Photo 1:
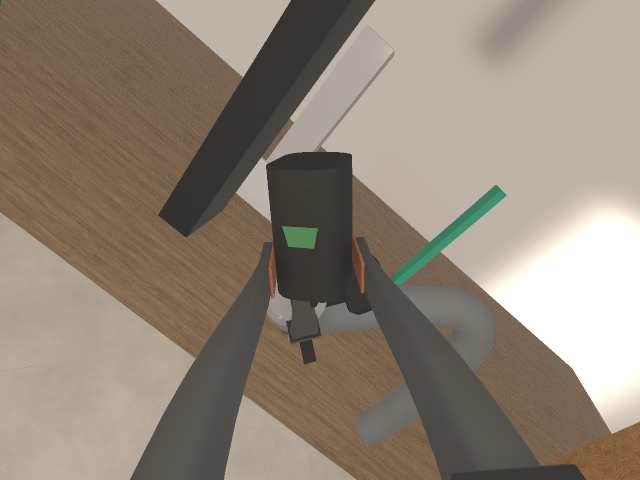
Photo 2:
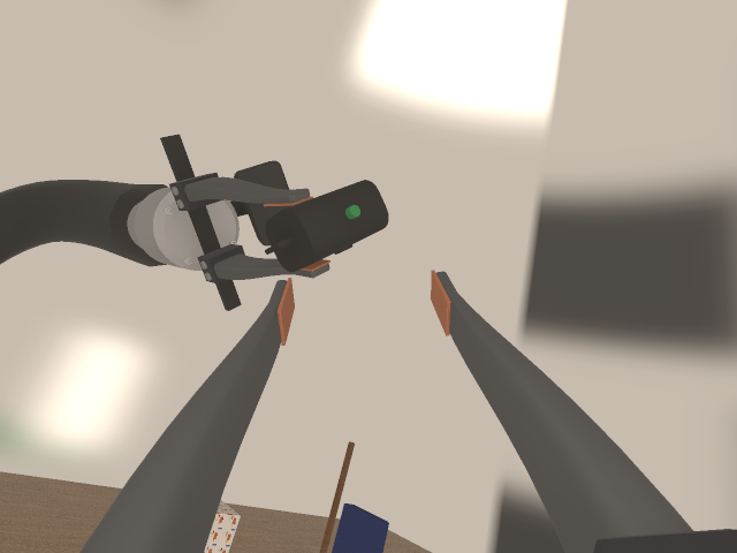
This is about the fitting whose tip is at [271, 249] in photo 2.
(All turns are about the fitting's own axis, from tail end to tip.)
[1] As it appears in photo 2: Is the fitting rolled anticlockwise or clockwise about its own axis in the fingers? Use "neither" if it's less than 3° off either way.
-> Anticlockwise
